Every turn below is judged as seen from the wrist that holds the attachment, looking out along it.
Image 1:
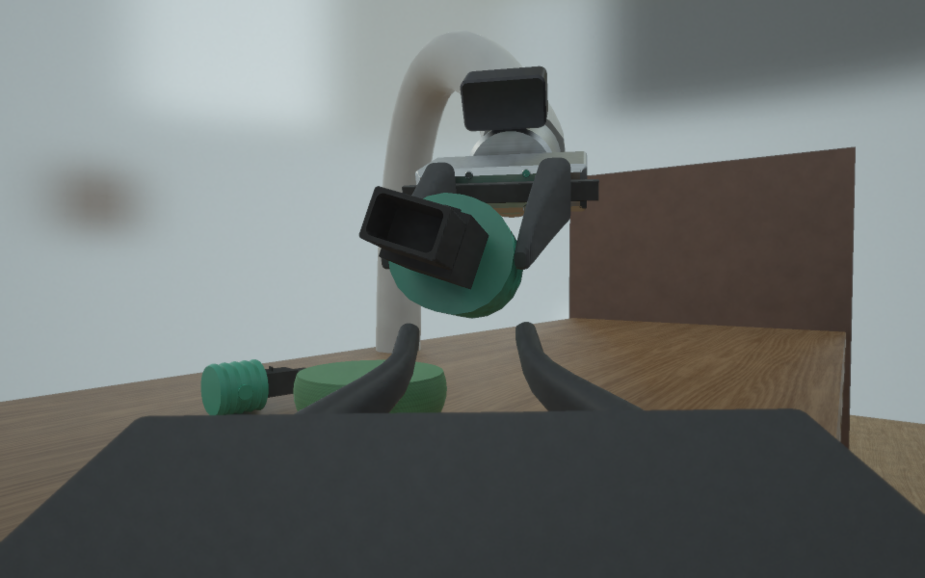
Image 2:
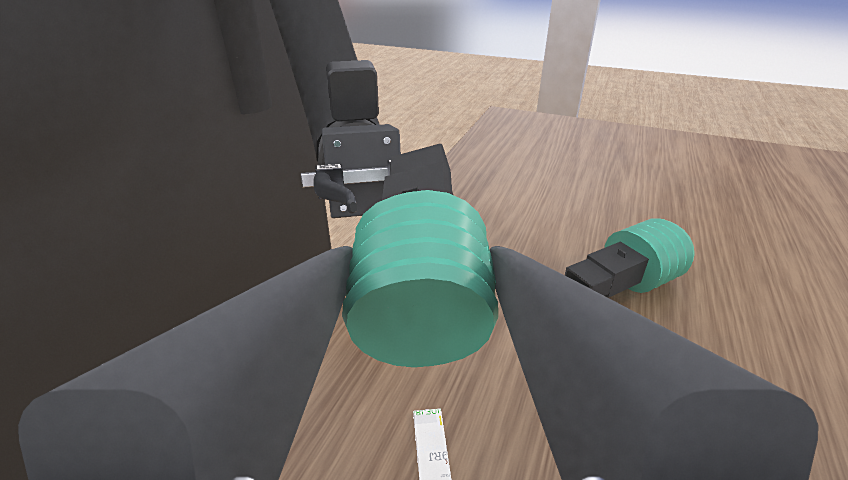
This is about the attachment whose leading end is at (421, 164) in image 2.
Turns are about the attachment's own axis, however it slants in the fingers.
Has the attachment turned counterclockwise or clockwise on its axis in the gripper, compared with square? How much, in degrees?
counterclockwise, 17.1°
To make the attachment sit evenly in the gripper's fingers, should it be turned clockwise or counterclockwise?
clockwise
